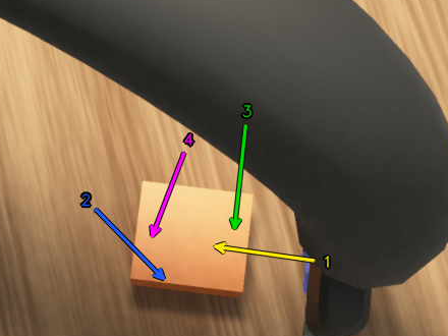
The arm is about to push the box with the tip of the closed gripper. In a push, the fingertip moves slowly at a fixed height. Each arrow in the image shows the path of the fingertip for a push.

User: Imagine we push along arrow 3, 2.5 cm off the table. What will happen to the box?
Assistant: It slides, and turns clockwise by about 20° (seen from above).
